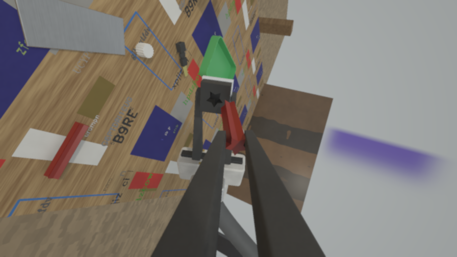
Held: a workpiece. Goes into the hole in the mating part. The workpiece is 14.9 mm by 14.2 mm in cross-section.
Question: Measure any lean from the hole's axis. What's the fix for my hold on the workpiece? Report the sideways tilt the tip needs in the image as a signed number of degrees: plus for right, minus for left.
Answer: 8°

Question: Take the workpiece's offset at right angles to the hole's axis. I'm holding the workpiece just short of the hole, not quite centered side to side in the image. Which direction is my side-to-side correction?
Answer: Leftward.

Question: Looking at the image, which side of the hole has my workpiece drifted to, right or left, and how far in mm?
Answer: Right, 16 mm
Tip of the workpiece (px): x=228, y=106
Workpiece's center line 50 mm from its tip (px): x=234, y=132

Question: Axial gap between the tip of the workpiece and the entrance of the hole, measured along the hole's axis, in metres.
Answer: Hard to tell from this far: about 0.006 to 0.026 m. A closer look would settle it.
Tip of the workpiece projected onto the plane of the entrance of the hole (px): x=229, y=101
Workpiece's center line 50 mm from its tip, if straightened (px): x=225, y=130
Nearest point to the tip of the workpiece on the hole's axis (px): x=213, y=103
